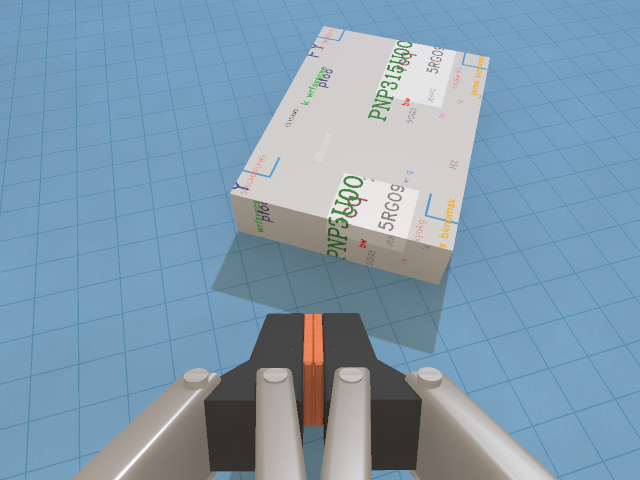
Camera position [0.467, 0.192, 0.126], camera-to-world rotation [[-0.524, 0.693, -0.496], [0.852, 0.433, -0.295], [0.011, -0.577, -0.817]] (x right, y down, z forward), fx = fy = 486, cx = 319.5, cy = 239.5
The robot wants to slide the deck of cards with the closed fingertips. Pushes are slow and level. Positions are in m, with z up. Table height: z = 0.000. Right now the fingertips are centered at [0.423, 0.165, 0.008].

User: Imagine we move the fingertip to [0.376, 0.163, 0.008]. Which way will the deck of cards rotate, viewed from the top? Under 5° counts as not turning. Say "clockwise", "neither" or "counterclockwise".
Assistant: counterclockwise

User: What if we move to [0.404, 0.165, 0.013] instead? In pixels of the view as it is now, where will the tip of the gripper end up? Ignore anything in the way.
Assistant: [351, 276]

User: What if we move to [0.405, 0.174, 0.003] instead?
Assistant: [375, 310]

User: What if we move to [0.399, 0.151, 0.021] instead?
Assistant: [315, 225]
